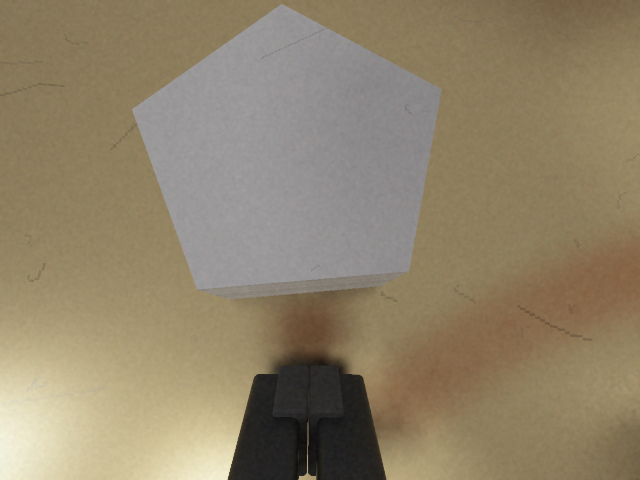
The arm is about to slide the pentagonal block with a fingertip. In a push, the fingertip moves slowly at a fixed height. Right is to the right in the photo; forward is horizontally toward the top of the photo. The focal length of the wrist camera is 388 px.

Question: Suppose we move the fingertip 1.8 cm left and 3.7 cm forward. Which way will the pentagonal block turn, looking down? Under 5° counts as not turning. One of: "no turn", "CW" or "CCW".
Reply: CW

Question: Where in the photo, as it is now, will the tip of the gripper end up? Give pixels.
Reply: (245, 248)

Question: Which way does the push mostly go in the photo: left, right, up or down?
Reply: up

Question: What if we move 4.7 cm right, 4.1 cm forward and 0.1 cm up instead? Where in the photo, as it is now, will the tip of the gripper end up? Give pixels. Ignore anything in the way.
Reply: (481, 234)
